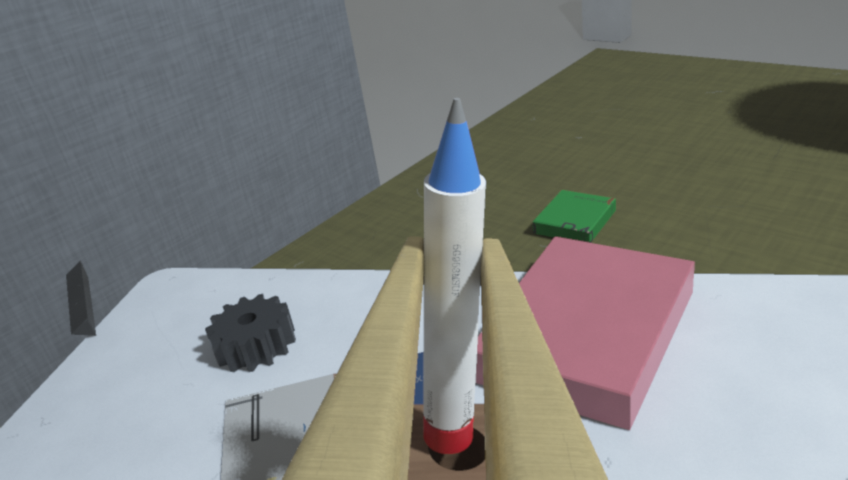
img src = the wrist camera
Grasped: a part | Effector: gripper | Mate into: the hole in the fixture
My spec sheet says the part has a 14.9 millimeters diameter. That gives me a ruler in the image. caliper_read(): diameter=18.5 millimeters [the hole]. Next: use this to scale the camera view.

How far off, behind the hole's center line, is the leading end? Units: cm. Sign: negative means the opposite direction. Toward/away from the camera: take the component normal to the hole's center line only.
0.2
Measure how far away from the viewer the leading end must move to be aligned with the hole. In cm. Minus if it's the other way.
-0.2
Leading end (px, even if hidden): [447, 437]
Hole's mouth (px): [458, 446]
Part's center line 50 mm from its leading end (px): [451, 304]
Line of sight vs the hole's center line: 43°
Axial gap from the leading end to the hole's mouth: 0.2 cm
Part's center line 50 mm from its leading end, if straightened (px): [451, 304]
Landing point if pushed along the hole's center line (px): [447, 441]
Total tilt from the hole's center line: 0°
